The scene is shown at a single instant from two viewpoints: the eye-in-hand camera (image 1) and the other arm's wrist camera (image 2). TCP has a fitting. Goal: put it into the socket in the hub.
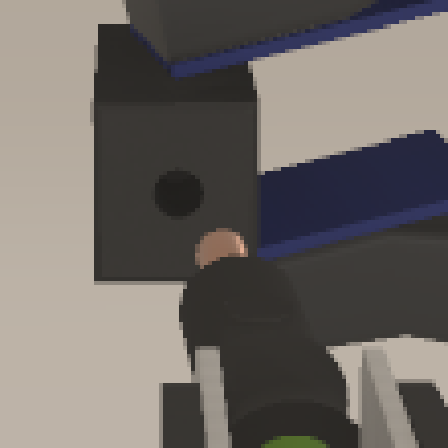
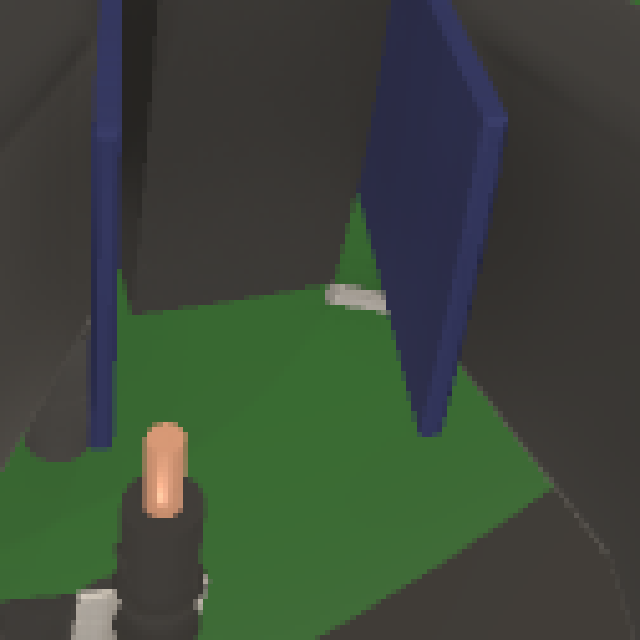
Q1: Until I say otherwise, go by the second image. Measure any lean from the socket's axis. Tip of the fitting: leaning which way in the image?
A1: Left
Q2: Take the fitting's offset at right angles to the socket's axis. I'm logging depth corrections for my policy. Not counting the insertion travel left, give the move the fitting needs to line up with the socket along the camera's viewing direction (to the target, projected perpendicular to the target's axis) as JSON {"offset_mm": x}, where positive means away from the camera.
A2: {"offset_mm": 3.4}
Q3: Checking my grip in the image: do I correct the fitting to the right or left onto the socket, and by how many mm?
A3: Right, 1.3 mm
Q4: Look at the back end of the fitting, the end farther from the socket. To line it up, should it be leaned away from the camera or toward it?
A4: Away
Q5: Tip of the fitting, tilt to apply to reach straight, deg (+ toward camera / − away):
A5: 3°
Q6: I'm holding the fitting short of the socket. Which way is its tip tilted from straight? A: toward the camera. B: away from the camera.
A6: B
